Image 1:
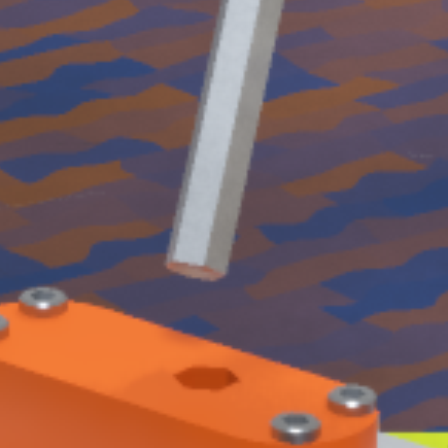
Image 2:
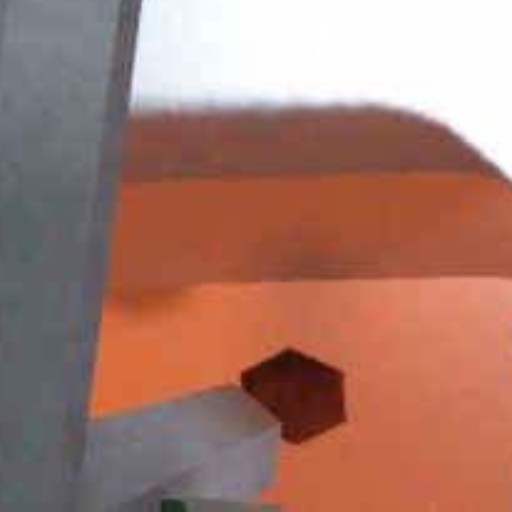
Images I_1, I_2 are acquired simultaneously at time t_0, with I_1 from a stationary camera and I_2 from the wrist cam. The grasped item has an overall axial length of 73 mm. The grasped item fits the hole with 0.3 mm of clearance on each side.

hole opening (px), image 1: (206, 378)
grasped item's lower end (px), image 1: (194, 273)
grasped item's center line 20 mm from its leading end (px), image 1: (227, 120)
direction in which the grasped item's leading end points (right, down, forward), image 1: [-0.20, 0.97, -0.10]
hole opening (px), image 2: (293, 397)
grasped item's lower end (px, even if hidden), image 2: (227, 440)
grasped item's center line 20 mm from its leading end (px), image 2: (181, 461)
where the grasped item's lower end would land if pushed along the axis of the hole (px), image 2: (214, 349)
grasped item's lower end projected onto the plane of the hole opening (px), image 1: (193, 357)
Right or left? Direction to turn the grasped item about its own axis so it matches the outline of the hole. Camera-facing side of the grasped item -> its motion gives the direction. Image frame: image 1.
right
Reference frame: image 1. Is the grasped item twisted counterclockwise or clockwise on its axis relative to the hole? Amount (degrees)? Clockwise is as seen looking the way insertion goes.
10 deg clockwise
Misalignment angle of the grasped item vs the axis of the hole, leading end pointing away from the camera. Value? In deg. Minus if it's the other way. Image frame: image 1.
-31
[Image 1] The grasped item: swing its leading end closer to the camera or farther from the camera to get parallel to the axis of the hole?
farther
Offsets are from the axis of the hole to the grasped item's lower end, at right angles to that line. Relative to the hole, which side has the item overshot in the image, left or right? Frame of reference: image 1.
Left
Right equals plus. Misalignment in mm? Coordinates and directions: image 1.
-2 mm
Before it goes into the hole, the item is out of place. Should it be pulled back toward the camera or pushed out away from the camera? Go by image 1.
Pulled back
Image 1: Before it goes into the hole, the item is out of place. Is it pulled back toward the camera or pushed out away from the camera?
Pushed out
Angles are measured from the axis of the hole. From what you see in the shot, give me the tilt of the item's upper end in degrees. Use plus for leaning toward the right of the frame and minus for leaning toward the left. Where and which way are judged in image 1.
11°
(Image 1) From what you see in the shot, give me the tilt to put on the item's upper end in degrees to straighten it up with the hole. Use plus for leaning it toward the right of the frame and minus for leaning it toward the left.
-11°
